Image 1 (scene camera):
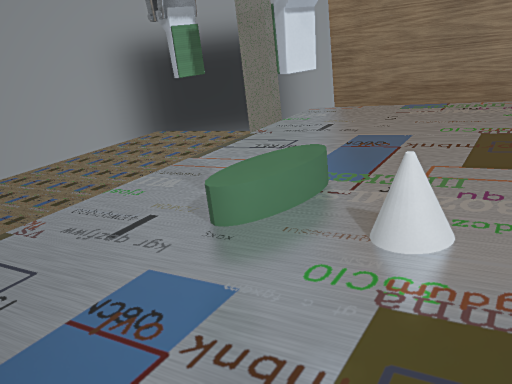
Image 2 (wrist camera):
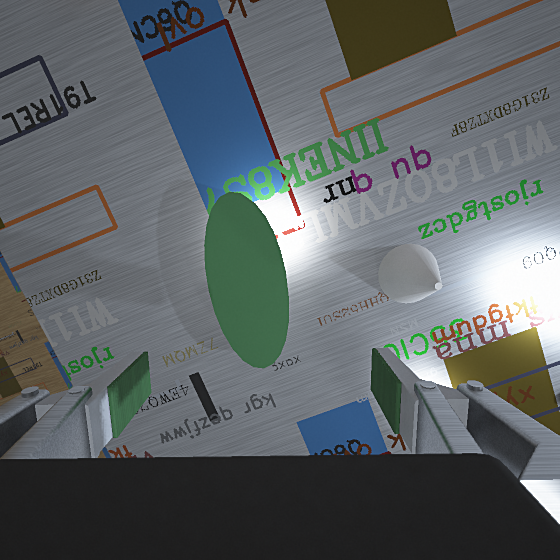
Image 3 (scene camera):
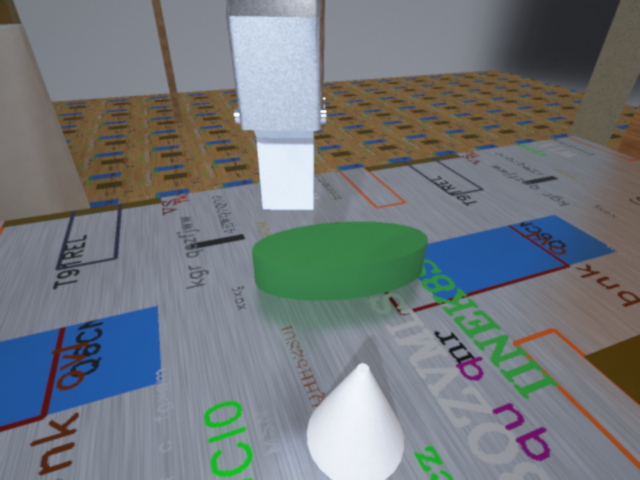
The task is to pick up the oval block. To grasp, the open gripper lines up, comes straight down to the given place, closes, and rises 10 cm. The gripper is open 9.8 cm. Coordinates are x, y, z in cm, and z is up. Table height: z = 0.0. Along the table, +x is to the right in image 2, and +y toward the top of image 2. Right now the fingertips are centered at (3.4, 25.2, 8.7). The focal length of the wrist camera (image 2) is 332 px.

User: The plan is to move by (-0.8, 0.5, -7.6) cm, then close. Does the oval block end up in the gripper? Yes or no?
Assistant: Yes

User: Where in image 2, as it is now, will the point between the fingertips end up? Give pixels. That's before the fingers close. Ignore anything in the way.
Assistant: (254, 312)

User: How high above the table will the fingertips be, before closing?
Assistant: 1.2 cm
